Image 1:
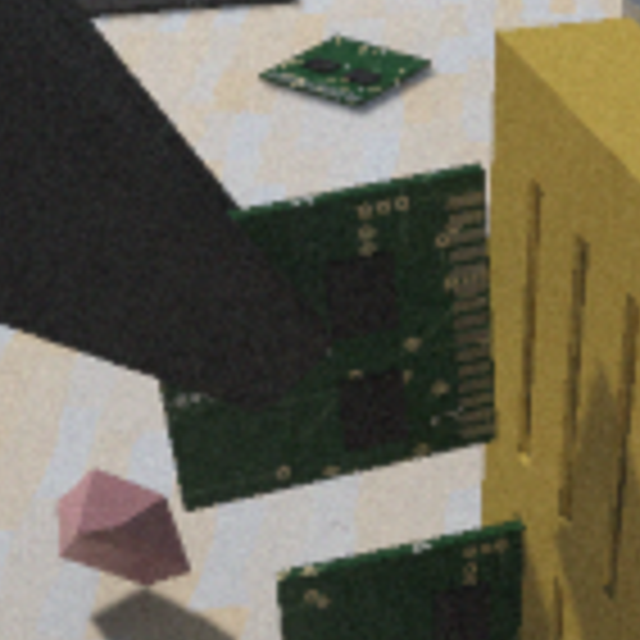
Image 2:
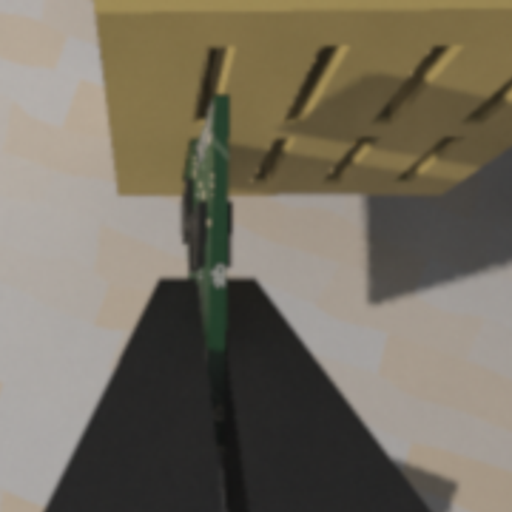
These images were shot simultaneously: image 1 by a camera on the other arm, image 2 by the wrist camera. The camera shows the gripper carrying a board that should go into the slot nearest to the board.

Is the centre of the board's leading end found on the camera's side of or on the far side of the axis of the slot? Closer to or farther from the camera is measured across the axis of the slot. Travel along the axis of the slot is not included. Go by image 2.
camera's side
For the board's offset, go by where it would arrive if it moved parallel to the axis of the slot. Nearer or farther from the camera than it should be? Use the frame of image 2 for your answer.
nearer
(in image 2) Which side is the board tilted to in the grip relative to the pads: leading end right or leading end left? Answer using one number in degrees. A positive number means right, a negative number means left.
2
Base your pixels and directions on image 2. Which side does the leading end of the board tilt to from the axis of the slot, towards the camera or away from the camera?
towards
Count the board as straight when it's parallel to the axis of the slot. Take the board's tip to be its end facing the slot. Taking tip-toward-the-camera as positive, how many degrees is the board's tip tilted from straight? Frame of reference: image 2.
4 degrees
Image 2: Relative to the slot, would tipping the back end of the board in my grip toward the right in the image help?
Yes
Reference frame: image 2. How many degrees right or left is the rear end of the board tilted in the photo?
2° left.
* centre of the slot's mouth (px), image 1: x=529, y=329
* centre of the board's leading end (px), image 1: x=489, y=308
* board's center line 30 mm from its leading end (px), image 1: x=202, y=370
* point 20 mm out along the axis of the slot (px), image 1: x=344, y=363
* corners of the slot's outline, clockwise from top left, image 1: x=532, y=183, x=539, y=191, x=526, y=463, x=520, y=452
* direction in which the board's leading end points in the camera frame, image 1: [0.94, -0.21, 0.27]
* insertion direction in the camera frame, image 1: [0.93, -0.17, 0.34]
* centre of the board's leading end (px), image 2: x=212, y=121
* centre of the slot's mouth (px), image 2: x=210, y=90
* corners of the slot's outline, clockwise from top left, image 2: x=210, y=48, x=229, y=48, x=211, y=123, x=196, y=123
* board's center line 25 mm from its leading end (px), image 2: x=206, y=345
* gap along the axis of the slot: 4.5 mm
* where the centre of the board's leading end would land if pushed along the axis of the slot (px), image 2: x=211, y=83
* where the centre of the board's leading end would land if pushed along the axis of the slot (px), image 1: x=530, y=301
